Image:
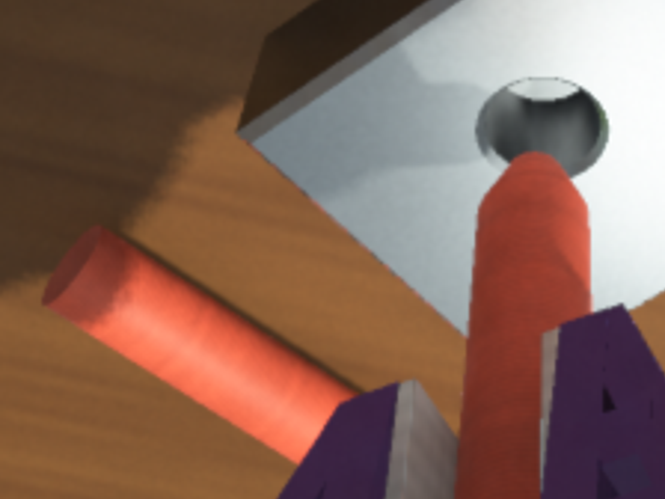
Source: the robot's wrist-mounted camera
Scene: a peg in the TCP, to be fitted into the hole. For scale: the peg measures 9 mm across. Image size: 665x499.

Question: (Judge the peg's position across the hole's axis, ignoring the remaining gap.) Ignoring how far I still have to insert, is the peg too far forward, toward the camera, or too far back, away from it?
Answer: It's too far forward.

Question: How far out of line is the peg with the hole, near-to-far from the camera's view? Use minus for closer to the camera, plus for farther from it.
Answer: -1.4 mm

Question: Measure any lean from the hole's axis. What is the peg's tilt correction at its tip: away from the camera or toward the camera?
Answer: The tip needs 2° toward the camera.

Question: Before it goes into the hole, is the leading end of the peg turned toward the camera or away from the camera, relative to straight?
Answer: away
